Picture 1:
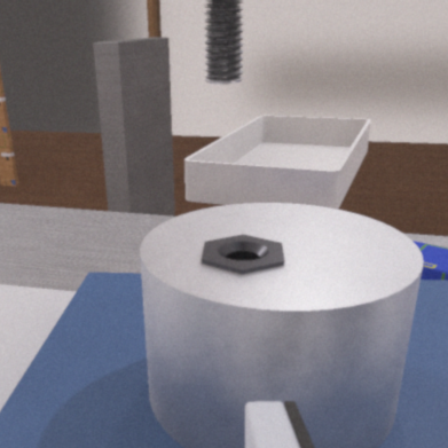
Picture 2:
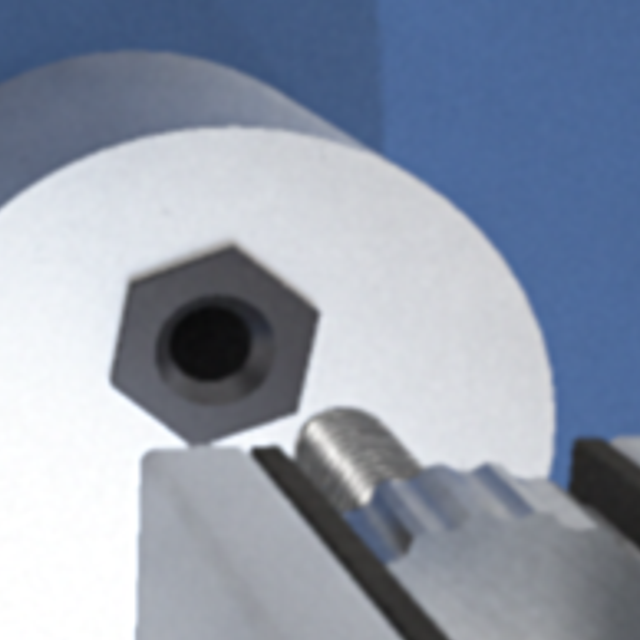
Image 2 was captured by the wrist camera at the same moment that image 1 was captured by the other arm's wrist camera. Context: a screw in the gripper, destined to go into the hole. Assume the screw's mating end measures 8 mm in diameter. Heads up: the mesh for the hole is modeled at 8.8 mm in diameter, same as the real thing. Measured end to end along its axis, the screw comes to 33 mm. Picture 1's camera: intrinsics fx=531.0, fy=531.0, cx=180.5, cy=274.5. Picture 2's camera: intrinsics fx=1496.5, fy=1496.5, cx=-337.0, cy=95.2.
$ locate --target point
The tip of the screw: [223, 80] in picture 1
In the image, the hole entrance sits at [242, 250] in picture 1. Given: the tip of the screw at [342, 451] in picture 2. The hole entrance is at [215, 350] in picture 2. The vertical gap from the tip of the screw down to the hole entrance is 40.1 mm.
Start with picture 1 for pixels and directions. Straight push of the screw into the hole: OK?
No. Tilt the screw's back end 5° away from the camera, pivoting on its tip. Move the screw 4.8 mm right and 5.9 mm away from the camera. Then guide it straight in.

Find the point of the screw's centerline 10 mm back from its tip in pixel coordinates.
[223, 27]

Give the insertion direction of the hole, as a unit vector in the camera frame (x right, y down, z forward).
[0.03, 0.90, 0.43]

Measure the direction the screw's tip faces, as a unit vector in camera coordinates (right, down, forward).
[0.04, 0.86, 0.51]

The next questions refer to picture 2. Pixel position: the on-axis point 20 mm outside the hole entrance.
[277, 431]

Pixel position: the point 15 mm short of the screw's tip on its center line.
[408, 535]

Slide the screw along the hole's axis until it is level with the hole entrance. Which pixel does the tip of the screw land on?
[201, 283]

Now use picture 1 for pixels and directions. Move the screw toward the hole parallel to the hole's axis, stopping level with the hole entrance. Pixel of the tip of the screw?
[222, 260]

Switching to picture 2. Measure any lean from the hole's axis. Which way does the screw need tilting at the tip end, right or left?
Left

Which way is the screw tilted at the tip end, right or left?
Right

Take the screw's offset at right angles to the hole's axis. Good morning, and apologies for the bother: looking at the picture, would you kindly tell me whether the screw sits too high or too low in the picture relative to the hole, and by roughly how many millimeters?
Too high, by 7.4 mm
